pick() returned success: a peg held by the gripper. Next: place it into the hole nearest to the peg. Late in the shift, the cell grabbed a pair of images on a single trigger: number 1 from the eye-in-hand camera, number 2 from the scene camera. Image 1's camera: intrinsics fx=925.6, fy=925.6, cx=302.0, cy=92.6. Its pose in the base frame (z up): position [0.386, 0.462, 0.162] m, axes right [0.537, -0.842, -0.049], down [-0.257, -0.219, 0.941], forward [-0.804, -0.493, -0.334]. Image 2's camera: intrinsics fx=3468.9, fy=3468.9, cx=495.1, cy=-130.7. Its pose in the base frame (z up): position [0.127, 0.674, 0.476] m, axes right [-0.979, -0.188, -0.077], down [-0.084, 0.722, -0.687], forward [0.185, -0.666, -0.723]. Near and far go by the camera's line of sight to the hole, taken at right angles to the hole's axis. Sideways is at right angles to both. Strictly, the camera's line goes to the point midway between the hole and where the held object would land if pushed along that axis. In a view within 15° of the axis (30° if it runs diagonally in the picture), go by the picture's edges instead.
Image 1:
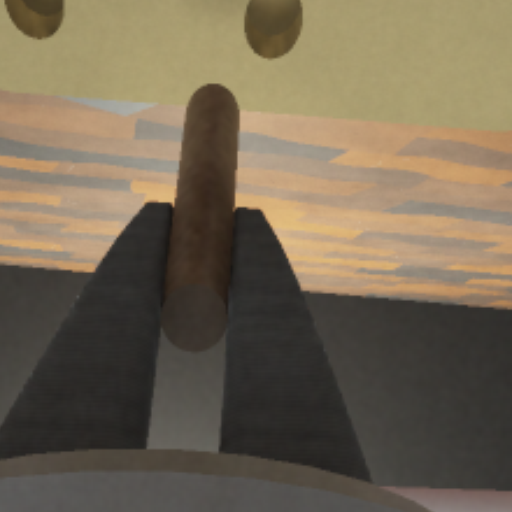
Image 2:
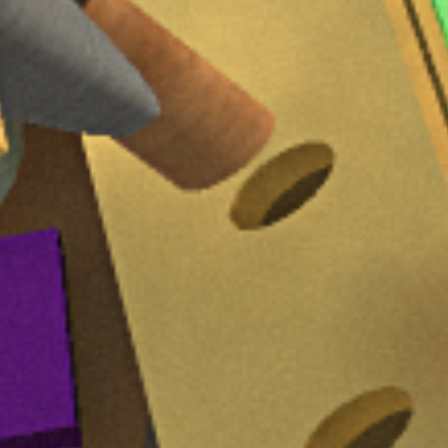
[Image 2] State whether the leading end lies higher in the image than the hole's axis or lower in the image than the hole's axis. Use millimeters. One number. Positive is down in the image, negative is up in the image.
0.8
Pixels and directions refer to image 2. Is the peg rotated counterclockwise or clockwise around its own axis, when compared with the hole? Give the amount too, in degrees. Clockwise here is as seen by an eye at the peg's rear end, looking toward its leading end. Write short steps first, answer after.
Across its leading end, its midline runs from (176, 182) to (274, 117)
Matched to the hole, that would run from (176, 181) to (274, 117)
So it's rolled about 1° counterclockwise
=> Counterclockwise, 1°
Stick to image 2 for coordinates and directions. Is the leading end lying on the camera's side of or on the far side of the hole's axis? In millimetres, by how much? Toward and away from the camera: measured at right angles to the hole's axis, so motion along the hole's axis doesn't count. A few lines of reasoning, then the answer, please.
Image 2: leading end at (225, 149), hole at (281, 185)
Image 1: leading end at (212, 119), hole at (273, 21)
Let g be the gap along the axis, d the offset away from image 2's camera, and s the offset downward in image 2
s ≈ 0.8 mm
In image 2 it looks 9.0 mm out along the axis: 0.71 g + 0.71 d = 9.0
In image 1 it looks 17.2 mm out along the axis: 0.62 g - 0.3 d - 0.72 s = 17.2
Solving: g = 23.5 mm, d = -10.8 mm
=> Camera's side, 10.8 mm
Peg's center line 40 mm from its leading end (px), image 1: (194, 317)
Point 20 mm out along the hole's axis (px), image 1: (271, 93)
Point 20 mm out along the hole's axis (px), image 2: (200, 124)
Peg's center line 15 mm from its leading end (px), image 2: (160, 100)
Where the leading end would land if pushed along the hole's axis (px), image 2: (320, 222)
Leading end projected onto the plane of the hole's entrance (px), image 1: (220, 34)
